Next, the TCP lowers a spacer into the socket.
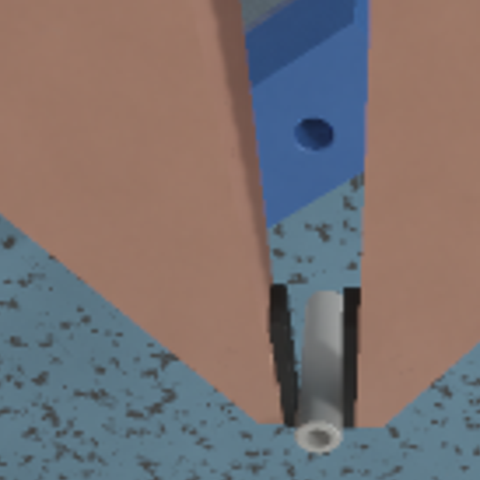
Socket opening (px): (313, 135)
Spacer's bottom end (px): (326, 305)
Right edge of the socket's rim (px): (333, 137)
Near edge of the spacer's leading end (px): (328, 290)
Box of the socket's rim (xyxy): [294, 119, 333, 151]
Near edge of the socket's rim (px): (314, 119)
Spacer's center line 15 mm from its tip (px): (322, 370)
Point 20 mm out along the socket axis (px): (308, 194)
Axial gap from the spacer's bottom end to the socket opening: 51 mm
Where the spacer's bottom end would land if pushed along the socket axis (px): (338, 135)
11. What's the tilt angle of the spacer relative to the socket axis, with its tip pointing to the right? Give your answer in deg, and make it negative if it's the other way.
0
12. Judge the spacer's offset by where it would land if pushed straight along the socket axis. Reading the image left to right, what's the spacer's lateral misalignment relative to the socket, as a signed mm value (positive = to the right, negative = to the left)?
+5 mm
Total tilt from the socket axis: 0 deg
